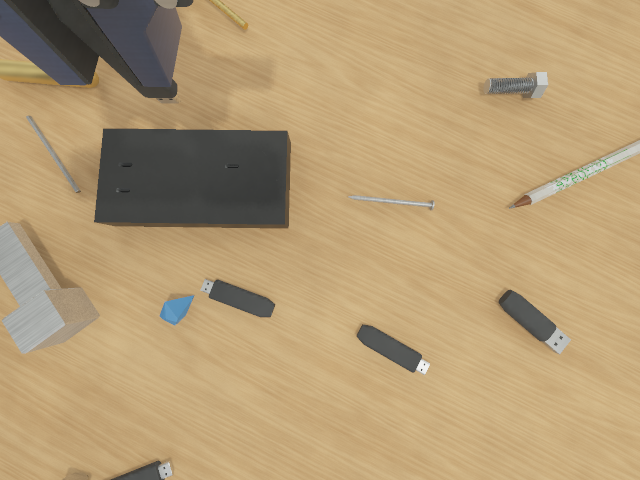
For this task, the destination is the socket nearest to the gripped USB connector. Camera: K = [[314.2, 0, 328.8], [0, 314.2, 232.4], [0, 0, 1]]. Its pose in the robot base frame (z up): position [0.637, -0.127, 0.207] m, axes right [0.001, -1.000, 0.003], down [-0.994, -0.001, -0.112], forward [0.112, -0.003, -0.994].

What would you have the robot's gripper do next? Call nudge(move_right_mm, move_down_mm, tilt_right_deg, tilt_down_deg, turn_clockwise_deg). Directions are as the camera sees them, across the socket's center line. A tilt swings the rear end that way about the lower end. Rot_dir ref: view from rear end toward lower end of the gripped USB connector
nudge(-0.1, 0.0, 0, 0, 0)
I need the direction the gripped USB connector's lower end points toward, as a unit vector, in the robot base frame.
[0.01, -0.01, -1.00]
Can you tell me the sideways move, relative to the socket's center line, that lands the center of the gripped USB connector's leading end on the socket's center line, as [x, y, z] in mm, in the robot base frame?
[0.0, 0.1, 0.0]
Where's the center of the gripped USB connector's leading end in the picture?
(170, 100)
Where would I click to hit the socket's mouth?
(232, 165)
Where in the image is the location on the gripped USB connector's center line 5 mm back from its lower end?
(163, 93)
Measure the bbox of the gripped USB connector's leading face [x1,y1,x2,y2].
[159, 97, 181, 103]
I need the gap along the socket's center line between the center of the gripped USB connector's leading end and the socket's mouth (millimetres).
76.1 mm
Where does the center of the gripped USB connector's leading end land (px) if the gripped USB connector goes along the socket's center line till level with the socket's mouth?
(232, 166)
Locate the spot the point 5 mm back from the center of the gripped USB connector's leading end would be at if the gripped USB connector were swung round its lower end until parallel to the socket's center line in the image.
(163, 93)
